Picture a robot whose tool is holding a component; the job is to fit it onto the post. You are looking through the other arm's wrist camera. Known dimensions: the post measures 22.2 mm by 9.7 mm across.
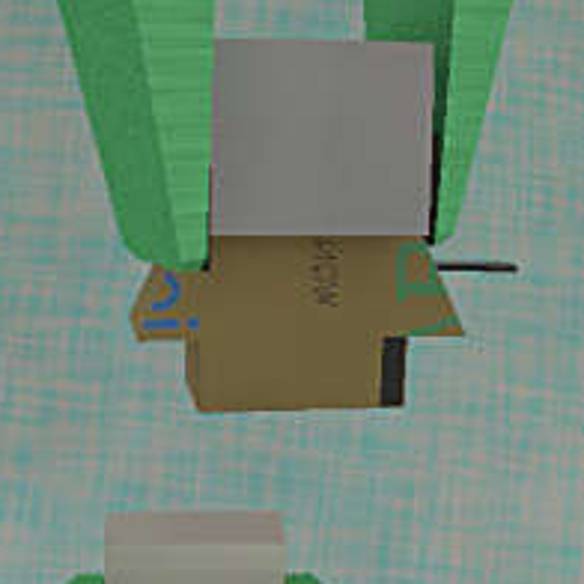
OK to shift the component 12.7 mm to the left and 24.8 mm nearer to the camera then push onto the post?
No. Swing the component's back end 3 degrees nearer to the camera, pivoting on its leading end. Turn it 6 degrees clockwise, as seen from its back end. Then make that move, and push it straight on.
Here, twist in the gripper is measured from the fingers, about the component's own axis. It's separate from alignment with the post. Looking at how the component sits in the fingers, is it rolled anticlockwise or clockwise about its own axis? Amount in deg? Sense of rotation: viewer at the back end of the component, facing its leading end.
clockwise, 26 degrees
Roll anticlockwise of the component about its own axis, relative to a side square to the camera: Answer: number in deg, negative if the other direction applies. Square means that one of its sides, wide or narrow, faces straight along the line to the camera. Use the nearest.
+11
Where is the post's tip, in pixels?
(194, 527)
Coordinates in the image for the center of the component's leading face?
(292, 394)
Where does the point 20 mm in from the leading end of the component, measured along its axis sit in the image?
(295, 254)
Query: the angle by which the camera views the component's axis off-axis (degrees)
74 degrees
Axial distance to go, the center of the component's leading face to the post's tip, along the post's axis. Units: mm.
9.3 mm
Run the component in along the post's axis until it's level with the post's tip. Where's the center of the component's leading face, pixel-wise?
(290, 456)
